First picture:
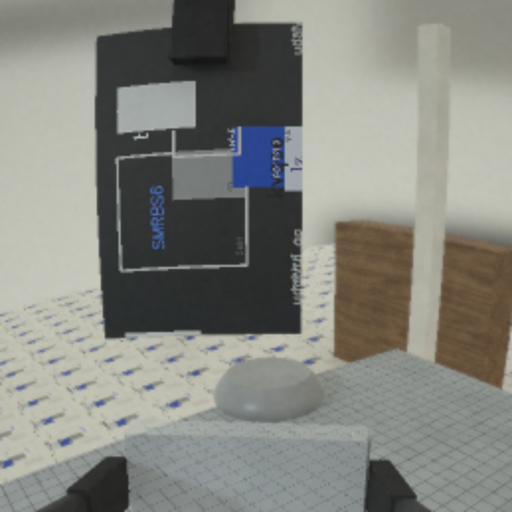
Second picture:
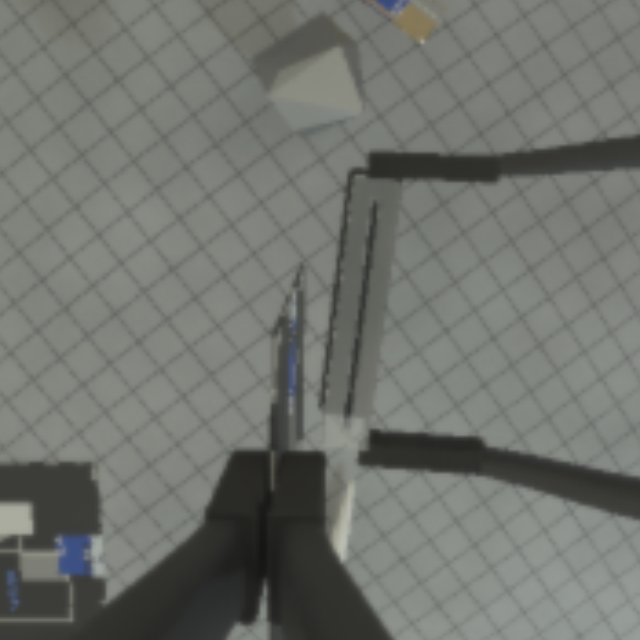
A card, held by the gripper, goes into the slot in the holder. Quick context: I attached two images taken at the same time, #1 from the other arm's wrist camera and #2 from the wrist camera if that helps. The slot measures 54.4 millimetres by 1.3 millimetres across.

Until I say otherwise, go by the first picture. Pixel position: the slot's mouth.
(245, 429)
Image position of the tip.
(200, 335)
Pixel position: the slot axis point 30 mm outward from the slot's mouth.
(243, 314)
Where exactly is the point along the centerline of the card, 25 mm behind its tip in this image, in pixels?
(198, 243)
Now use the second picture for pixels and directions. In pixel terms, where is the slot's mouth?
(360, 317)
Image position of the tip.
(301, 389)
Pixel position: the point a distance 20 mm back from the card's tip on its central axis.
(296, 412)
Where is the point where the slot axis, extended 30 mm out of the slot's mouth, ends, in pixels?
(362, 340)
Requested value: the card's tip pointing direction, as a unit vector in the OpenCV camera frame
[0.05, -0.30, 0.95]
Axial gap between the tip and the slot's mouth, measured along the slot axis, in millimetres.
22.7 mm
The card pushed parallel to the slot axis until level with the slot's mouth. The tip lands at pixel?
(305, 367)
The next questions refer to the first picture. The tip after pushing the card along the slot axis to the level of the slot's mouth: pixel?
(204, 414)
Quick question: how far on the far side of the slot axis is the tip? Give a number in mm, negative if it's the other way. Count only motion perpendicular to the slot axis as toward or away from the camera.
13.7
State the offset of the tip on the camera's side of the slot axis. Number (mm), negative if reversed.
-13.7
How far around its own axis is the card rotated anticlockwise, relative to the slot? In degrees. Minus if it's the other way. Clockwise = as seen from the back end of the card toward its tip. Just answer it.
6
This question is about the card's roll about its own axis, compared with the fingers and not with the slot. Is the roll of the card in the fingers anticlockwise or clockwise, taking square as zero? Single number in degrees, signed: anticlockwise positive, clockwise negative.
0
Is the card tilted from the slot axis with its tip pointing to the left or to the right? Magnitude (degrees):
0°
